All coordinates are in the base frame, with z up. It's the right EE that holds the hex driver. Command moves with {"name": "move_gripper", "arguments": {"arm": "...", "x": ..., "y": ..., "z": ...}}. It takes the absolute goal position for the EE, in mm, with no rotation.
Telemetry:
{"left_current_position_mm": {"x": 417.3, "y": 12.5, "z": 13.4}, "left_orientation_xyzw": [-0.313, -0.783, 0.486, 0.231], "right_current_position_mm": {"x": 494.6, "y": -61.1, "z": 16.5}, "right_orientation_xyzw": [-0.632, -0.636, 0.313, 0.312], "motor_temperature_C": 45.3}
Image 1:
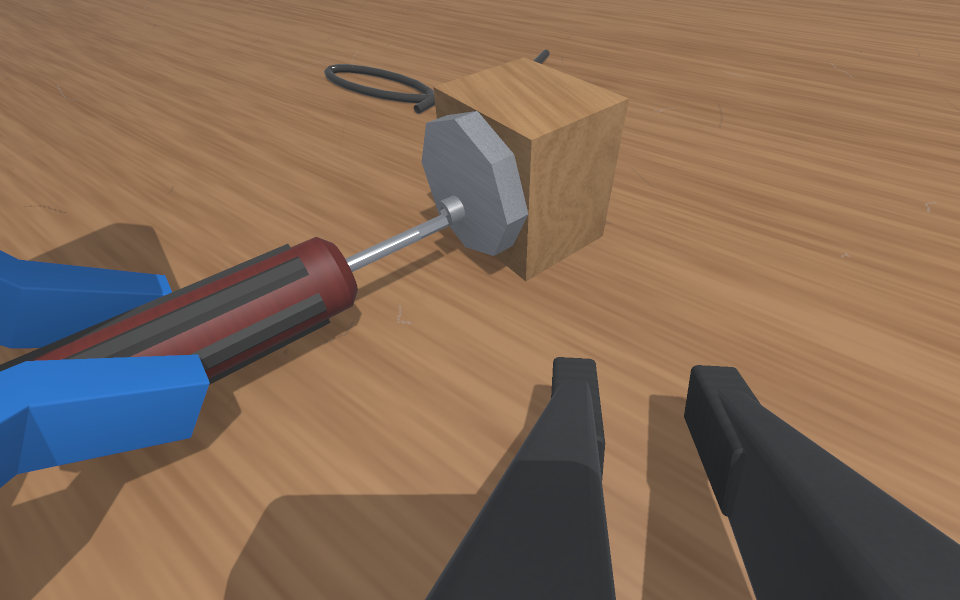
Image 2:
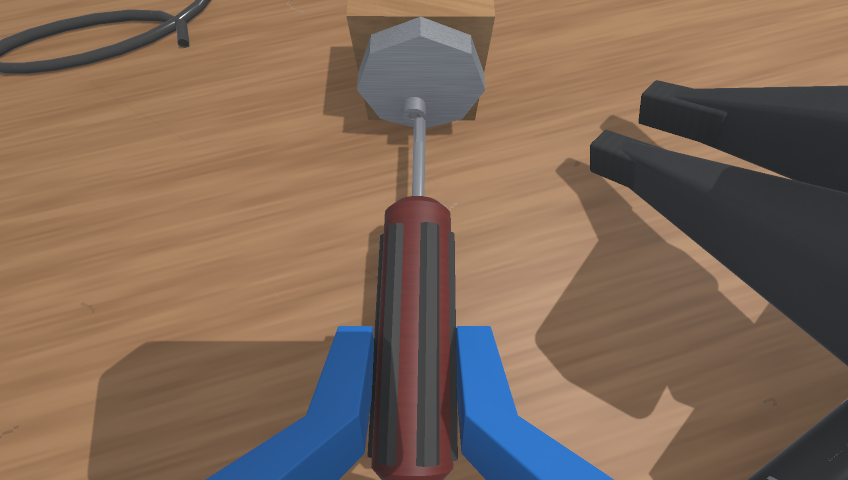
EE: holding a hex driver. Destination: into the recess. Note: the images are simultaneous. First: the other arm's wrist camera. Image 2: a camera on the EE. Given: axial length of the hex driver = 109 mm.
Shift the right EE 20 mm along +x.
{"name": "move_gripper", "arguments": {"arm": "right", "x": 514.6, "y": -61.1, "z": 16.5}}
